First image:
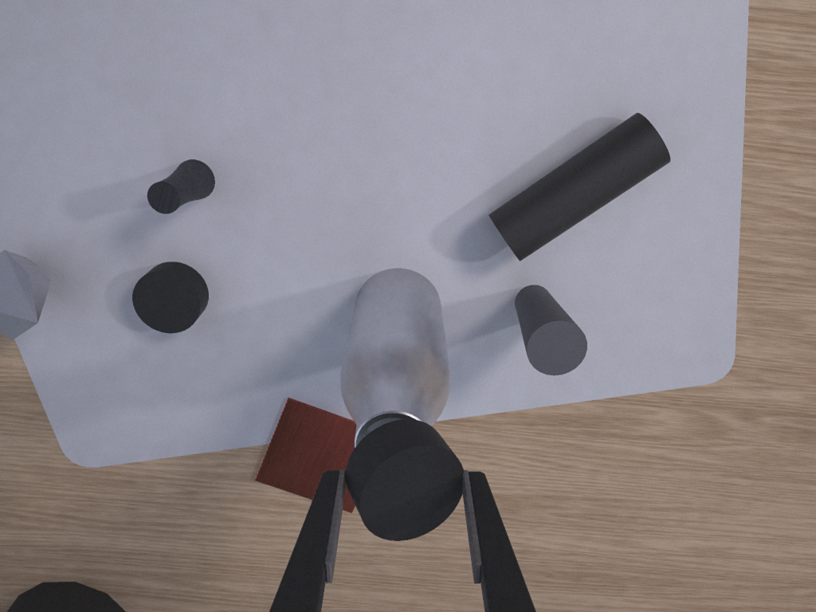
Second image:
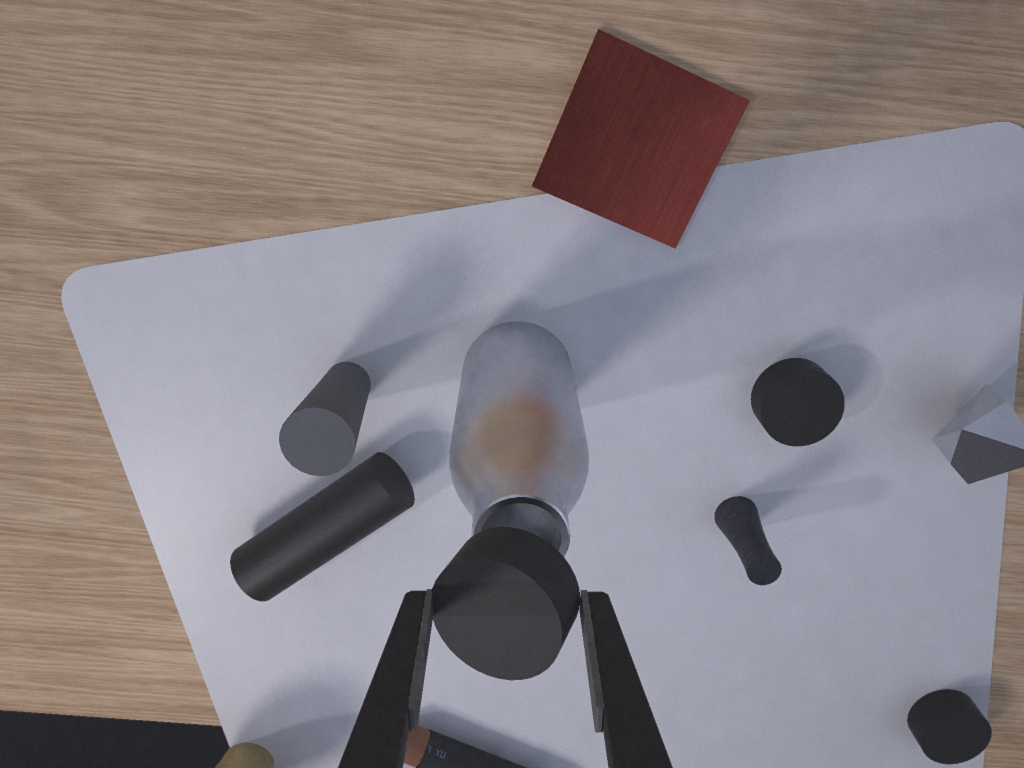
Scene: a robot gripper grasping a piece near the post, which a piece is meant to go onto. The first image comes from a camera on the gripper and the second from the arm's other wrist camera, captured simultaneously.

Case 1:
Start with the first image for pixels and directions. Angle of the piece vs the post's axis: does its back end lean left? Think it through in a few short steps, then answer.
Leading end at [396, 465]
10 mm back along its center line: [408, 485]
If it were straight, that would be at [395, 486]
The difference has a component of 12.6 px right
At about 3.48 px/mm, that's 12.6 / 3.48 = 3.6 mm
Its back end leans asin(3.6 / 10) = 21° that way, so its leading end points left
Final answer: No
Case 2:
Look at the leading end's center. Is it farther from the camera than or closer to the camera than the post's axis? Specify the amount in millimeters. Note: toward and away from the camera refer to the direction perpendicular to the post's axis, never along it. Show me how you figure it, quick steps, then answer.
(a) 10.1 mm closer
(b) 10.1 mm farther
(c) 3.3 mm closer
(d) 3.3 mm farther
The first image: leading end at [396, 465], post at [393, 445]
The second image: leading end at [516, 585], post at [520, 538]
Let g be the gap along the axis, d the offset away from the first image's camera, and s the offset to the right in the first image
s ≈ 1.1 mm
In the first image it looks 5.7 mm out along the axis: 0.56 g + 0.83 d = 5.7
In the second image it looks 10.9 mm out along the axis: 0.54 g - 0.84 d - 0.05 s = 10.9
Solving: g = 15.1 mm, d = -3.3 mm
Final answer: c
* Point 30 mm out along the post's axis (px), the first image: [391, 506]
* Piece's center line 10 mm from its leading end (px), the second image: [501, 609]
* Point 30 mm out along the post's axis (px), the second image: [522, 613]
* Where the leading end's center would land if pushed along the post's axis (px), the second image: [516, 549]
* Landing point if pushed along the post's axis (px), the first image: [396, 436]
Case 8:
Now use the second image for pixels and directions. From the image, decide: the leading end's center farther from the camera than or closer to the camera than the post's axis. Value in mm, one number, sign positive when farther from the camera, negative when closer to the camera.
3.3
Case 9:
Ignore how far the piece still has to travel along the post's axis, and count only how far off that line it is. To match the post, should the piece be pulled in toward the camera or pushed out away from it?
Pulled in
